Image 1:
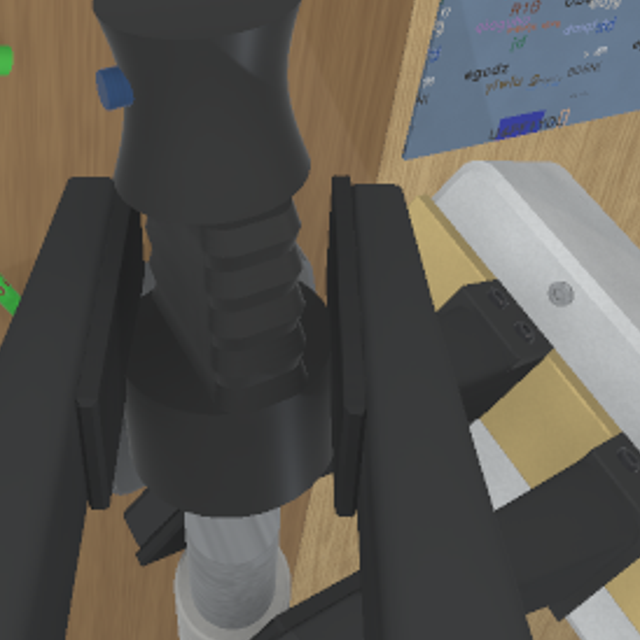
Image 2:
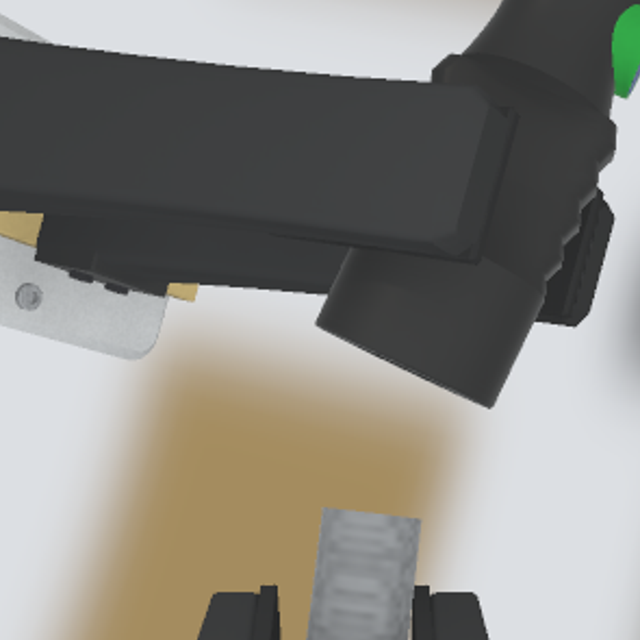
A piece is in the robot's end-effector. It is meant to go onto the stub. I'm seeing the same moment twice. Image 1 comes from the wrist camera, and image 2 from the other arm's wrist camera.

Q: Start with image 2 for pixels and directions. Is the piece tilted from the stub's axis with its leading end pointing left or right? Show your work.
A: Leading end at [402, 367]
30 mm back along its center line: [519, 121]
If it were straight, that would be at [432, 110]
The difference has a component of 85.7 px right
At about 8.88 px/mm, that's 85.7 / 8.88 = 9.7 mm
Its tail end leans asin(9.7 / 30) = 19° that way, so its leading end points left
So: Left
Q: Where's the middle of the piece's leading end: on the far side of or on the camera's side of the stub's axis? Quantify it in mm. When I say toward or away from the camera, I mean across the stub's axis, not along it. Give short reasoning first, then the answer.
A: Image 2: leading end at [402, 367], stub at [372, 513]
Image 1: leading end at [233, 432], stub at [232, 512]
Let g be the gap along the axis, d the offset away from image 2's camera, and s the offset to the right in image 2
s ≈ 1.5 mm
In image 2 it looks 16.4 mm out along the axis: 1.0 g - 0.01 d = 16.4
In image 1 it looks 0.2 mm across the axis (right is positive): -0.85 d - 0.52 s = 0.2
Solving: g = 16.4 mm, d = -1.2 mm
So: Camera's side, 1.2 mm
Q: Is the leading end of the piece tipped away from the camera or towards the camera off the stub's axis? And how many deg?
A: Away, 8 degrees
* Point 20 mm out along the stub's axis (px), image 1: [232, 434]
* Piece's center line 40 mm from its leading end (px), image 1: [206, 99]
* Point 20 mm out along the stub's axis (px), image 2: [393, 335]
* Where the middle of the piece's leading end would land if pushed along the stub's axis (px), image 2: [385, 514]
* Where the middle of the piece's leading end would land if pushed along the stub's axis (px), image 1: [233, 496]
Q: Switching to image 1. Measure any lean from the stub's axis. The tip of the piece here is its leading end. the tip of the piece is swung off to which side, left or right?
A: right
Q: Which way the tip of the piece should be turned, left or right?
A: It should be turned to the left.
